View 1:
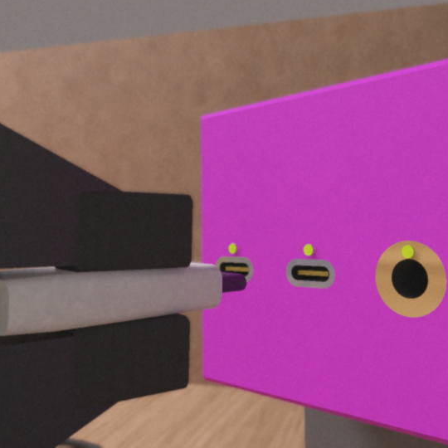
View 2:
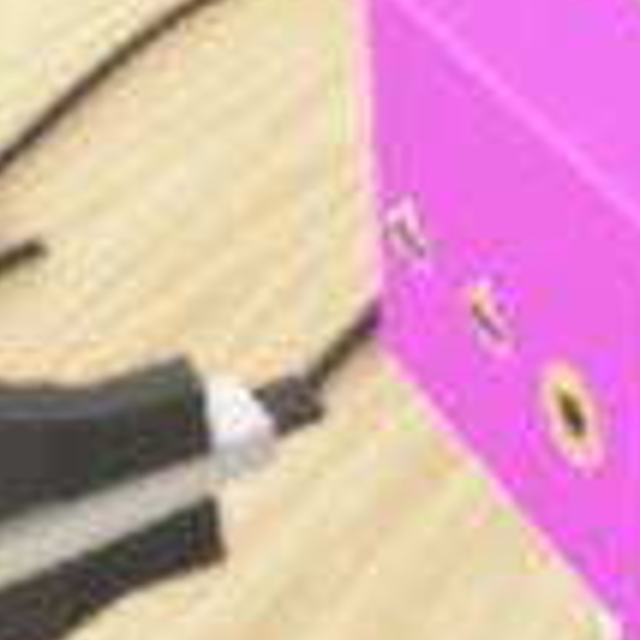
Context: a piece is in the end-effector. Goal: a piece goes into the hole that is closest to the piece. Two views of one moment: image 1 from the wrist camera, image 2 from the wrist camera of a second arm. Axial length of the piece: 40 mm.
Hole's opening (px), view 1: (309,273)
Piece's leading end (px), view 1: (226,280)
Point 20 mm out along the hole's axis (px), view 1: (230,279)
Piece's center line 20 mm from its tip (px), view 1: (126,290)
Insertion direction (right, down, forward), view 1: [0.76, 0.02, 0.65]
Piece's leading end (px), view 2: (309,395)
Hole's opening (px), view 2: (487,323)
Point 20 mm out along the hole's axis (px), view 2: (325,378)
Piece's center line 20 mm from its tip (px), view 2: (139,468)
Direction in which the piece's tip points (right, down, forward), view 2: [0.76, -0.34, 0.55]
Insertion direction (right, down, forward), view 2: [0.82, -0.28, 0.49]
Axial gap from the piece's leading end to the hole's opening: 23 mm
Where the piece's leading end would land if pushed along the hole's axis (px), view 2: (494,331)
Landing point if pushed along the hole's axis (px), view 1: (318,273)

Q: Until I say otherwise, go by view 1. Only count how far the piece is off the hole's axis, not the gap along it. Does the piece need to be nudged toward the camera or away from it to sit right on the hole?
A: Away from it

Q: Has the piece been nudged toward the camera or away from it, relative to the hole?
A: Toward it

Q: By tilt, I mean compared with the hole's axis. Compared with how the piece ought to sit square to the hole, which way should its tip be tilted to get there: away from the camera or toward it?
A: Toward it

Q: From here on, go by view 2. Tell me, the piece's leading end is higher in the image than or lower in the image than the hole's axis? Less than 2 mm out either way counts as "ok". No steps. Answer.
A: ok

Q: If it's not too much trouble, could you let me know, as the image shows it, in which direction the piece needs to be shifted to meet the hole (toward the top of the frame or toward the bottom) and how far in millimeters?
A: Toward the top of the frame, 1 mm
